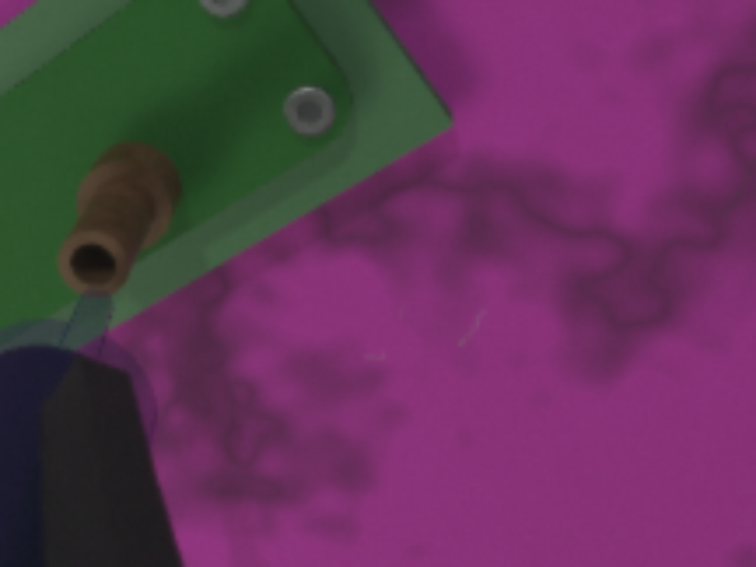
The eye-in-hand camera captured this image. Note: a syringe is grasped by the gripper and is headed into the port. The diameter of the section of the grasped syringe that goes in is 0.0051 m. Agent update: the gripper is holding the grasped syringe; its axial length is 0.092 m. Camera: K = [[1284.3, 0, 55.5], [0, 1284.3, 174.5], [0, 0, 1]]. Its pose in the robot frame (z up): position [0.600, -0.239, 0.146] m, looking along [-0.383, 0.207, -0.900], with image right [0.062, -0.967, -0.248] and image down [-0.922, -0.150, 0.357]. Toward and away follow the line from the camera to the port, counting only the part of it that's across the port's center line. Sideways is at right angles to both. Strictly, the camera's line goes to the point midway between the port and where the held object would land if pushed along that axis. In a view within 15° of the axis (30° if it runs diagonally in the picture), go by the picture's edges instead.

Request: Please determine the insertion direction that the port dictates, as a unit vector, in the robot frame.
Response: [0.00, 0.00, -1.00]

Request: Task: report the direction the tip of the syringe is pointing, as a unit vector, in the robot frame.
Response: [0.08, 0.03, -1.00]

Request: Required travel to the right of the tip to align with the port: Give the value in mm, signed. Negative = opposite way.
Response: -2.5

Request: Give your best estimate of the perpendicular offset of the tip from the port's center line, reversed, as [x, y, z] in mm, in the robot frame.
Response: [3.2, 1.5, 0.0]

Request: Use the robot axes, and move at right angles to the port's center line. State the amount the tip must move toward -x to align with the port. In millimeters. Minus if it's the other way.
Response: -3.2

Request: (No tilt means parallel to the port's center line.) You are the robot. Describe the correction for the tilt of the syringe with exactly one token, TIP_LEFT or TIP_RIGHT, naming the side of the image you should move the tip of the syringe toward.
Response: TIP_RIGHT

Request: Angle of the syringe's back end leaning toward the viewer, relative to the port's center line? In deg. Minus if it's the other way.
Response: -4

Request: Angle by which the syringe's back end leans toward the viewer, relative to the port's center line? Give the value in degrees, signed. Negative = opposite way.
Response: -4

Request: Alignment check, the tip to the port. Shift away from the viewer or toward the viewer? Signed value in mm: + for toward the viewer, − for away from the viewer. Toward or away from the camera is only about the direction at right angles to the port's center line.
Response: +2.5

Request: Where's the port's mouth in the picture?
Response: (93, 264)

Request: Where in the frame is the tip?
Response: (97, 303)

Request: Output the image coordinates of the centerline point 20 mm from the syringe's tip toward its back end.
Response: (59, 404)

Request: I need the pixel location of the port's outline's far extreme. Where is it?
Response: (83, 283)

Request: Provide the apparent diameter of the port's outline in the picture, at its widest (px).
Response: 47

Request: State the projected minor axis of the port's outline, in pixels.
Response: 41

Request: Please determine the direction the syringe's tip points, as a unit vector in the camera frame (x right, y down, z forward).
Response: [0.22, -0.43, 0.87]

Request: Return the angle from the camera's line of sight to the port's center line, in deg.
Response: 28

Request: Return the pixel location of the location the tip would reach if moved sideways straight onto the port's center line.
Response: (86, 277)

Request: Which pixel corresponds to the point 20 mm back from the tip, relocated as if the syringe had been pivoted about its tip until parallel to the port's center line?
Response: (54, 390)

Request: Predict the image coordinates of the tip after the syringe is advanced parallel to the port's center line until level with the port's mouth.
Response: (103, 290)
